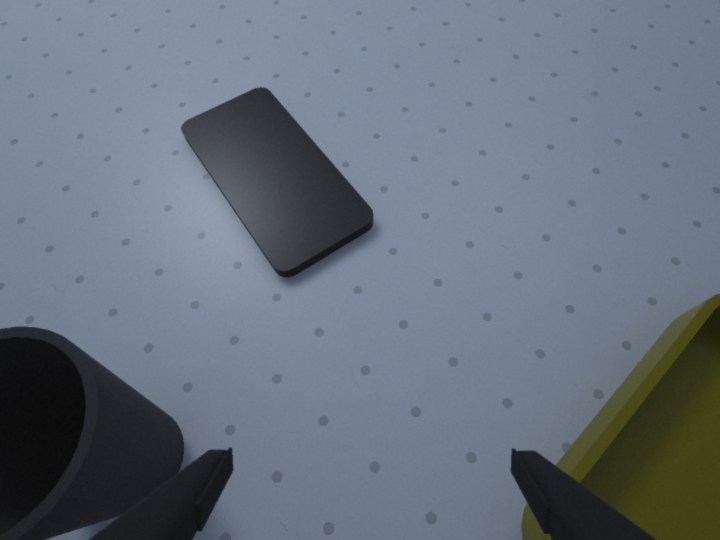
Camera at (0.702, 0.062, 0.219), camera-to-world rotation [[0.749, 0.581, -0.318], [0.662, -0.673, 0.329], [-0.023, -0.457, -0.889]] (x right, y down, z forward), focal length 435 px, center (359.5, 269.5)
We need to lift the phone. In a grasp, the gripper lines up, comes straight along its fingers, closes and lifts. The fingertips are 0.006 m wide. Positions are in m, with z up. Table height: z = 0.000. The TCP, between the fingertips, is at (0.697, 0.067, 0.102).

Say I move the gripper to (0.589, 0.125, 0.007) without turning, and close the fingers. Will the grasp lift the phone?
No.

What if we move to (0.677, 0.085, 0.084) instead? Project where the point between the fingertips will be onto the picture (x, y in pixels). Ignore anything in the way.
(360, 373)

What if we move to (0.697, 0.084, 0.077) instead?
(406, 420)

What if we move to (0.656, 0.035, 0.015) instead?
(250, 466)

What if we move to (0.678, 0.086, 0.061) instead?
(365, 388)
